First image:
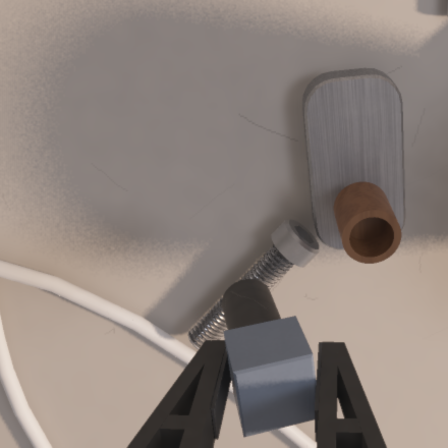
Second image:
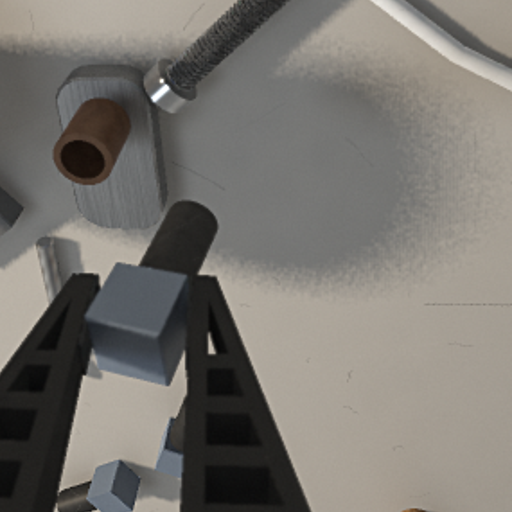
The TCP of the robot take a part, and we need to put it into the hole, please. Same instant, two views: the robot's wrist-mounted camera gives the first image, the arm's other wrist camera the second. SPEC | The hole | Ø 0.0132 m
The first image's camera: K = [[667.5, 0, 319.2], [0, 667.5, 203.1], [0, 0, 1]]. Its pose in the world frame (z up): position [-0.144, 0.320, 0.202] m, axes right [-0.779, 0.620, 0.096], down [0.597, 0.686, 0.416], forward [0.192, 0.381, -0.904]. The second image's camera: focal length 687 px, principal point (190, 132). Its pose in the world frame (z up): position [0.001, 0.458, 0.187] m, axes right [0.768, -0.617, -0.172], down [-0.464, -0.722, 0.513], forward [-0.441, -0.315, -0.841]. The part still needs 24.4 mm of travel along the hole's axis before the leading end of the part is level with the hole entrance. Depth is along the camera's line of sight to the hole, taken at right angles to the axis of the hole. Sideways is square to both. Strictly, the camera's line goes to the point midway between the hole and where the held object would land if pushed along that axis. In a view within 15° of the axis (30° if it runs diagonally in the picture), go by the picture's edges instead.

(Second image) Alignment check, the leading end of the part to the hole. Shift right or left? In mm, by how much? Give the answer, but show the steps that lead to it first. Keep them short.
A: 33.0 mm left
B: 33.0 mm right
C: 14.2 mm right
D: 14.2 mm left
Leading end at (194, 217), hole at (82, 159)
Gap along the axis ≈ 24.4 mm
Pushed straight in, it lands at (209, 162)
Its miss has a component of 118.3 px right
Scale that way ≈ 3.58 px/mm
Offset = 118.3 / 3.58 = 33.0 mm
So: A
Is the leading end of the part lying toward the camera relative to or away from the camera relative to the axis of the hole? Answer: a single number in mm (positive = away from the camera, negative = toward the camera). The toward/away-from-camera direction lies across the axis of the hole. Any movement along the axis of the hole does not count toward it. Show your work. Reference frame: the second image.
The second image: leading end at (194, 217), hole at (82, 159)
The first image: leading end at (246, 299), hole at (371, 237)
Let g be the gap along the axis, d the offset away from the second image's camera, and s the offset to the right in the second image
s ≈ 33.0 mm
In the second image it looks -0.7 mm out along the axis: 0.62 g + 0.78 d - 0.11 s = -0.7
In the first image it looks 4.1 mm out along the axis: 0.49 g - 0.67 d - 0.56 s = 4.1
Solving: g = 24.5 mm, d = -15.8 mm
So: -15.8
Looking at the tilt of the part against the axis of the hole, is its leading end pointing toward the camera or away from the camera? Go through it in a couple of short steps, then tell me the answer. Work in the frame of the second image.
If it were straight, the part would be seen about 39° from end-on
It's seen about 46° from end-on
Its back end leans 46 - 39 = 7° away from the camera, so its leading end points toward the camera
So: Toward
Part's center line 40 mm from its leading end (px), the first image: (276, 392)
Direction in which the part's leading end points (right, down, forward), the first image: [-0.25, -0.34, 0.91]
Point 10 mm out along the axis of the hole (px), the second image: (71, 179)
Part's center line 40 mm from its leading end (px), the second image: (130, 346)
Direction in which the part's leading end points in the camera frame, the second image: [0.33, -0.55, 0.77]
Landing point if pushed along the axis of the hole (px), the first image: (246, 253)
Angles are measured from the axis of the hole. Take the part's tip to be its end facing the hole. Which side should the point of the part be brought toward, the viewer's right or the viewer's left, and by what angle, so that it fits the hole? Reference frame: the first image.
The viewer's right, 10°
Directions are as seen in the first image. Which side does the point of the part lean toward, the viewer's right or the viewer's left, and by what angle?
The viewer's left, 10°
